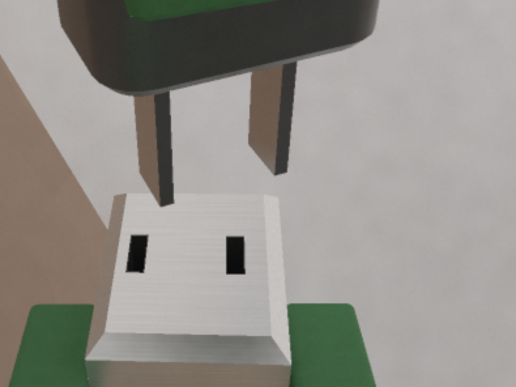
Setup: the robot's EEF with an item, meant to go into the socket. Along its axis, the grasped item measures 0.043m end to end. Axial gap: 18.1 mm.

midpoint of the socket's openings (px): x=186, y=254
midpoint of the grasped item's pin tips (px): x=212, y=175
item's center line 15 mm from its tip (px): x=213, y=45
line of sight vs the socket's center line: 46.6 degrees
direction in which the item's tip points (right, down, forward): [0.04, 0.74, 0.67]
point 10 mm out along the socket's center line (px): x=184, y=193
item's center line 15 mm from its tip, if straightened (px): x=213, y=45
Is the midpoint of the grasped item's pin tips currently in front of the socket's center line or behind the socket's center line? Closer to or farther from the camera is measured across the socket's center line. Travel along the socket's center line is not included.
in front
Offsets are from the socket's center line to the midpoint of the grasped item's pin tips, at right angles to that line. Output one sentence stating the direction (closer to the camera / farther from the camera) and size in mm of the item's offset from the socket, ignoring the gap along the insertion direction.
The item is 7 mm closer to the camera.
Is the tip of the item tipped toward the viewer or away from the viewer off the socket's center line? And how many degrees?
0.0 degrees
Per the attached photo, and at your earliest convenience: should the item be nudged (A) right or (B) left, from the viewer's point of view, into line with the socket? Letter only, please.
B
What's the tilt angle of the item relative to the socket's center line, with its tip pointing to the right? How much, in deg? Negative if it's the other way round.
0.0
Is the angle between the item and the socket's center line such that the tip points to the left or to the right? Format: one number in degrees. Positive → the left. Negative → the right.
0.0
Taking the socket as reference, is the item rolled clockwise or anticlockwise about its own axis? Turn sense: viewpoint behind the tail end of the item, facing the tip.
anticlockwise
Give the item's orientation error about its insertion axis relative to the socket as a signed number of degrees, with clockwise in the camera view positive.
-24.5°
